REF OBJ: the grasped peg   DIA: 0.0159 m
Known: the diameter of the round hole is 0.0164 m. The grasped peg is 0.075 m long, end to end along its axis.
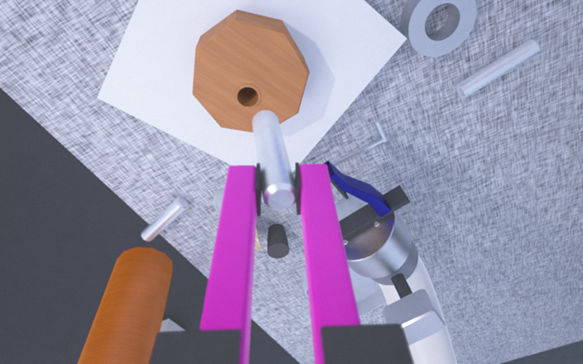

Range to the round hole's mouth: 27.8 cm
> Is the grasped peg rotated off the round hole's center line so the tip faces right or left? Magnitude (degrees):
Left, 3°
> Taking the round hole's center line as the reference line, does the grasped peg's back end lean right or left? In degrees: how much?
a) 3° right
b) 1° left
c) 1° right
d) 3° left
a
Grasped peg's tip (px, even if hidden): [265, 120]
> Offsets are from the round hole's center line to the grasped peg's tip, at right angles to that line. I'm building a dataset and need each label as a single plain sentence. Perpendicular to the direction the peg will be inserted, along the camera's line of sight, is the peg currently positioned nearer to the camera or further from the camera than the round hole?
It is positioned nearer to the camera.
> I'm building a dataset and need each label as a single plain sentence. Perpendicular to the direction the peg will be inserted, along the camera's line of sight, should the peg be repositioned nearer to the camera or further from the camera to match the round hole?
It should be repositioned further from the camera.
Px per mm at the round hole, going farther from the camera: 1.2
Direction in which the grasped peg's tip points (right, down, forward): [-0.15, -0.61, 0.78]
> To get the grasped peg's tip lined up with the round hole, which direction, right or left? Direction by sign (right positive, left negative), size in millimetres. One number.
-11.1
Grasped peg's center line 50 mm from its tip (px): [274, 167]
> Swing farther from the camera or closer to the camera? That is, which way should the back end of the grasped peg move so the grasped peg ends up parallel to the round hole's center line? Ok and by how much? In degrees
0°
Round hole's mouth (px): [247, 97]
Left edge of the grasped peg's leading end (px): [255, 121]
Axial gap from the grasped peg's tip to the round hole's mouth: 62.7 mm
